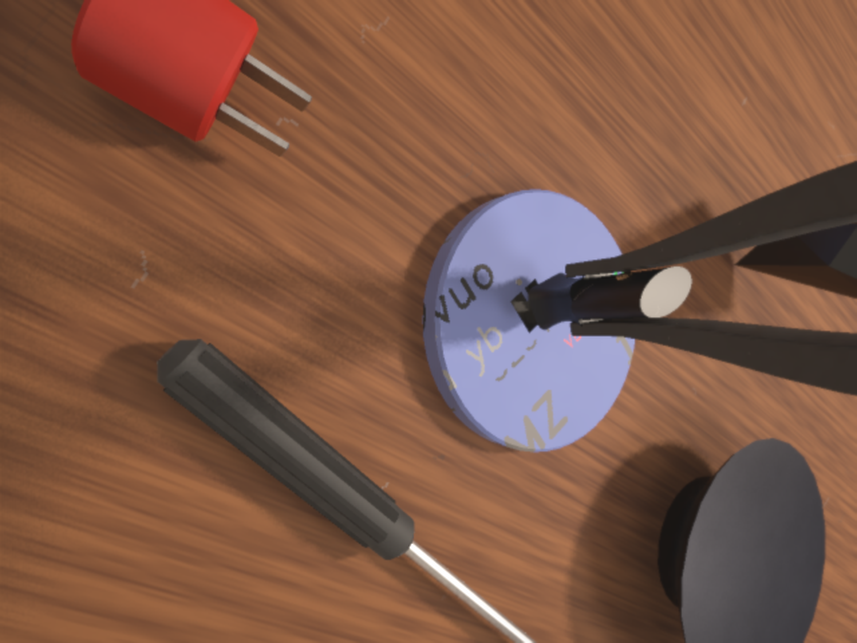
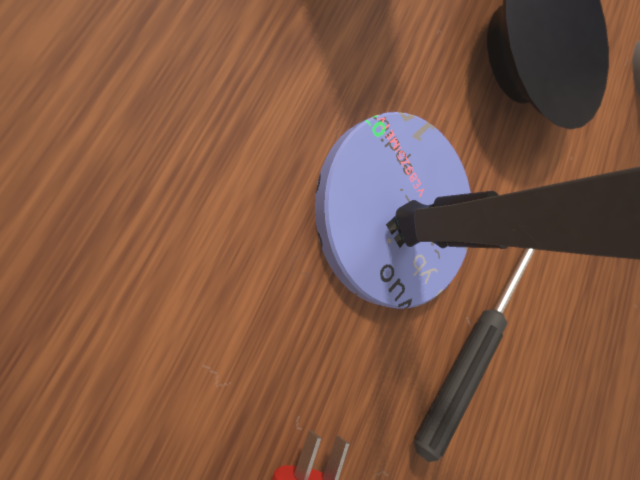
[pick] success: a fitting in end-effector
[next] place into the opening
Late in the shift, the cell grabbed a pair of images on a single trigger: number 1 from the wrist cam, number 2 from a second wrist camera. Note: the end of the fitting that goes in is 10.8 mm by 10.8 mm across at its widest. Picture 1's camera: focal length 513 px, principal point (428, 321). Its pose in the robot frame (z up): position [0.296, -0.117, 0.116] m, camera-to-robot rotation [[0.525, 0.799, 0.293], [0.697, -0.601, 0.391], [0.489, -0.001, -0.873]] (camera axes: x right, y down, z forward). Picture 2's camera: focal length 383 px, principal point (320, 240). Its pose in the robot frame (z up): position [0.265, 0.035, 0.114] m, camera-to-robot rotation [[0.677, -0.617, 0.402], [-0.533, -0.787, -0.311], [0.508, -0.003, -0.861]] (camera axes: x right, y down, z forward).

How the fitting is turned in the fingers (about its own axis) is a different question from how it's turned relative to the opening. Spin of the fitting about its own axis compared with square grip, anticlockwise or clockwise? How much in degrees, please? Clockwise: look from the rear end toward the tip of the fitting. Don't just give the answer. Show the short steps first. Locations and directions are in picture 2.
Across its tip, its midline runs from (400, 215) to (406, 232)
Square in the fingers, that would run from (402, 214) to (404, 233)
So it's rolled about 19° anticlockwise
Answer: 19° anticlockwise
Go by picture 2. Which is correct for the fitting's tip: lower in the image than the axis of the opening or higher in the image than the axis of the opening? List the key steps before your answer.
Tip at (403, 223), opening at (401, 227)
Gap along the axis ≈ 2.3 mm
Pushed straight in, it lands at (399, 224)
Its miss has a component of 3.8 px toward the top of the picture
Scale that way ≈ 2.4 px/mm
Offset = 3.8 / 2.4 = 1.6 mm
Answer: higher
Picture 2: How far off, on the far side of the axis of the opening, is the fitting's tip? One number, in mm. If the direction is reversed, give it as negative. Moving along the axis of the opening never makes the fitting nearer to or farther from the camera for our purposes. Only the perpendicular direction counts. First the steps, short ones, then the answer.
Picture 2: tip at (403, 223), opening at (401, 227)
Picture 1: tip at (541, 301), opening at (532, 305)
Let g be the gap along the axis, d the offset away from picture 2's camera, and s the offset downward in picture 2
s ≈ -1.6 mm
In picture 2 it looks 0.8 mm out along the axis: 0.68 g + 0.74 d + 0.01 s = 0.8
In picture 1 it looks -1.1 mm across the axis (down is positive): 1.0 d - 0.01 s = -1.1
Solving: g = 2.4 mm, d = -1.1 mm
Answer: -1.1
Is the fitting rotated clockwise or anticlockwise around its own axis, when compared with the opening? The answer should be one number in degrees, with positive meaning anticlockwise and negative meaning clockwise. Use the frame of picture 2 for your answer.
-12
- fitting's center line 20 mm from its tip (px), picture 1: (590, 297)
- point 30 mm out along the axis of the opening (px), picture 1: (609, 302)
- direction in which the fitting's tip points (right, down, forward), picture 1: [-0.48, 0.02, 0.88]
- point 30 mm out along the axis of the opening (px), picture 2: (460, 225)
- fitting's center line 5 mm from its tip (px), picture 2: (411, 223)
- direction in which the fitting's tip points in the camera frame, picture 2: [-0.49, -0.01, 0.87]
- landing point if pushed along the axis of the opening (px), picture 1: (536, 302)
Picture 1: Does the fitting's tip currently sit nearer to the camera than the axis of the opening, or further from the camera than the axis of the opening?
further
